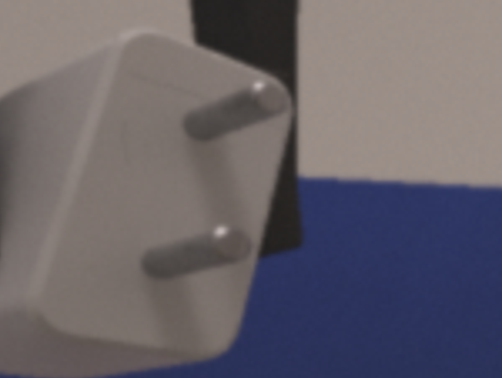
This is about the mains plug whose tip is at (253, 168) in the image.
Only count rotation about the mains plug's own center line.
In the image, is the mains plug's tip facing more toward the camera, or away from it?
toward
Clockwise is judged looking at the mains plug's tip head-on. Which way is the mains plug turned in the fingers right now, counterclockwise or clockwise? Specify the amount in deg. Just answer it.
clockwise, 18°
